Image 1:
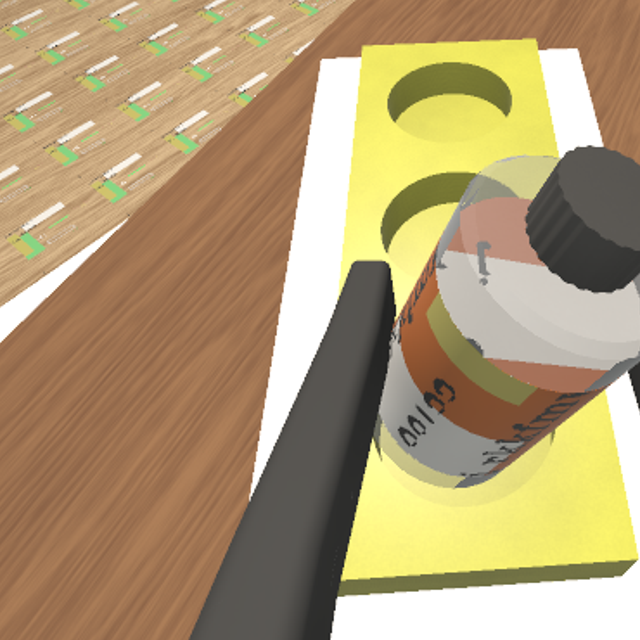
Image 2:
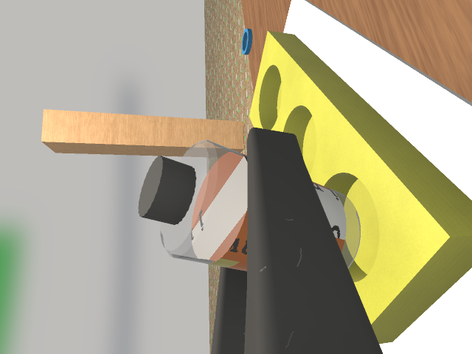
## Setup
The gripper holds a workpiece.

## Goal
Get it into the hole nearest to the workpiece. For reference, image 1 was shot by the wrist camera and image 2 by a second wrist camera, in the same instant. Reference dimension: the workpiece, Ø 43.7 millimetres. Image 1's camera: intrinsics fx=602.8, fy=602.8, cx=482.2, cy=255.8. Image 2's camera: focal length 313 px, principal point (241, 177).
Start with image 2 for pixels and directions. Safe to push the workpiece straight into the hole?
Not yet. Swing the workpiece's tail end 13° down in the image and 17° away from the camera, pivoting on its leading end. Move the workpiece 4.3 mm up in the image. Then slide it straight in.
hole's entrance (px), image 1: (463, 410)
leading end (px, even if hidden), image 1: (445, 404)
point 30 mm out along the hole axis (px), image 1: (460, 359)
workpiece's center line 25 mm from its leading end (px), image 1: (480, 362)
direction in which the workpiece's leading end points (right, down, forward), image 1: [-0.37, 0.57, 0.73]
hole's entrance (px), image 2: (342, 226)
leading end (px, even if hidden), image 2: (324, 236)
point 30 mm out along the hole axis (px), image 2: (283, 228)
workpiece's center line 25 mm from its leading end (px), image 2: (283, 224)
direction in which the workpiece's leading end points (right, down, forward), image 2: [0.83, 0.29, 0.48]
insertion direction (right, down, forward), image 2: [0.96, 0.01, 0.26]
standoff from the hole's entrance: 8.8 mm
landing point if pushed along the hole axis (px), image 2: (340, 235)
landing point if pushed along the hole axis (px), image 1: (447, 417)

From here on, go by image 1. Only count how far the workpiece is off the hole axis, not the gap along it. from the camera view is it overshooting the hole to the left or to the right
to the left

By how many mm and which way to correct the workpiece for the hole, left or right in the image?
4.7 mm right
